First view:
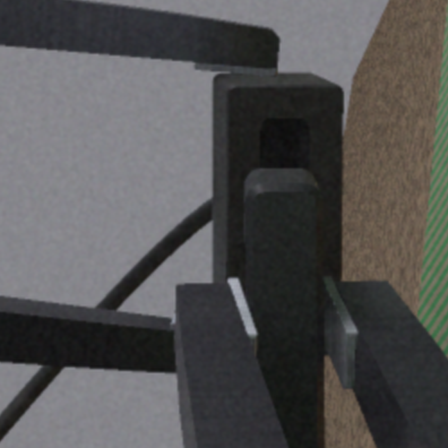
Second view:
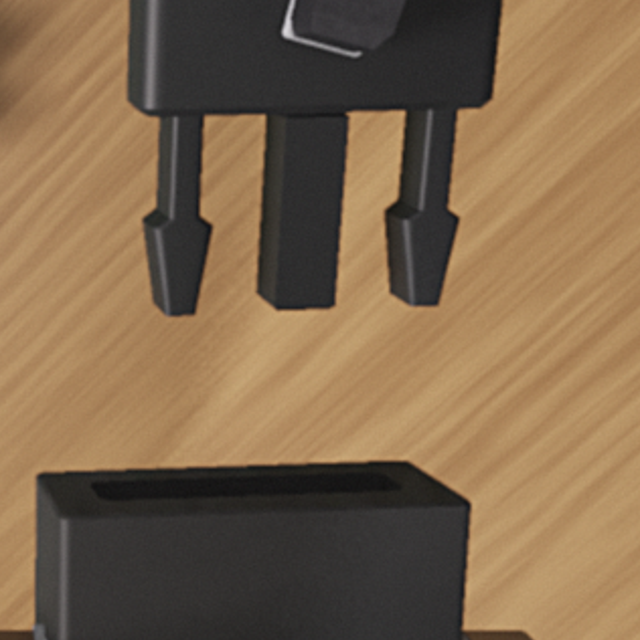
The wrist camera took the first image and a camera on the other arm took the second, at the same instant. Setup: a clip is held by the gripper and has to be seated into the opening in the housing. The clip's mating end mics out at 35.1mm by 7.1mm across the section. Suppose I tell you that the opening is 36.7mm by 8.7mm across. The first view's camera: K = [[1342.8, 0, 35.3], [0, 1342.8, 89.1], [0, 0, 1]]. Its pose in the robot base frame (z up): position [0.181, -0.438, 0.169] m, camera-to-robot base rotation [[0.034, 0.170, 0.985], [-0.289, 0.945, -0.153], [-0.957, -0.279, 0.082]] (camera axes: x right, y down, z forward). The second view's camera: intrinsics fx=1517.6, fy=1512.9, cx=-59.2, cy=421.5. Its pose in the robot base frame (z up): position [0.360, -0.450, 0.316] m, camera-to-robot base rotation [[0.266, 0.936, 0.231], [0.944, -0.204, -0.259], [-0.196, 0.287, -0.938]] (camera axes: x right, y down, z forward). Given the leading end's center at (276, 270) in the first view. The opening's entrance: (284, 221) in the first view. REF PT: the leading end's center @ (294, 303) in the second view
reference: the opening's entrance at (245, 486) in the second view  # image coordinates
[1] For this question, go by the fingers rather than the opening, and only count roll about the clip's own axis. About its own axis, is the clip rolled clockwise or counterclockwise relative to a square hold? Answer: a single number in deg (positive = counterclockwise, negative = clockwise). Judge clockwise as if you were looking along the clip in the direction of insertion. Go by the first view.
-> +1
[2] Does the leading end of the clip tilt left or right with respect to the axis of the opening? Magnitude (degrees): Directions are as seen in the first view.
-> 6 degrees right
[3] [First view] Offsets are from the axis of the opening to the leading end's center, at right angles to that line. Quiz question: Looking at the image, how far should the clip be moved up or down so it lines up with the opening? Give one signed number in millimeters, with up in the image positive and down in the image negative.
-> +3.7 mm
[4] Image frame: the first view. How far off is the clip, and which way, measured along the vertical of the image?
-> 3.7 mm toward the bottom
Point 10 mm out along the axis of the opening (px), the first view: (293, 232)
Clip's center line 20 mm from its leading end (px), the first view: (280, 299)
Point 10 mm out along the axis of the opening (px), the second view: (248, 404)
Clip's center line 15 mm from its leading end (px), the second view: (303, 172)
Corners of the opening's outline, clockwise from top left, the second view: (87, 481), (380, 471), (407, 490), (101, 501)
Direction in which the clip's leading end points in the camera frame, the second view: [0.01, 0.94, 0.33]
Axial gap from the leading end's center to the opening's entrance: 22.7 mm
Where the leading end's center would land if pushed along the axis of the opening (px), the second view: (286, 494)
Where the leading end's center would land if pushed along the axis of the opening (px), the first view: (259, 242)
